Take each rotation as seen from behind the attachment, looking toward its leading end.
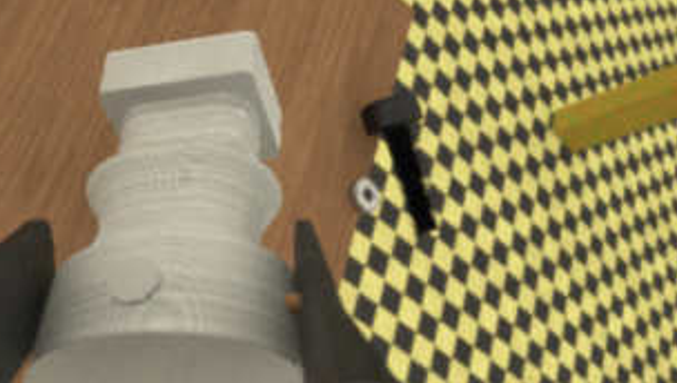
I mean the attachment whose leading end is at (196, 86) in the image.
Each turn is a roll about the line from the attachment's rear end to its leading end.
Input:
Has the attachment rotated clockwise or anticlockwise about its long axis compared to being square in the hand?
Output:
anticlockwise
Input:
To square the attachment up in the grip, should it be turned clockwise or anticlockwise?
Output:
clockwise
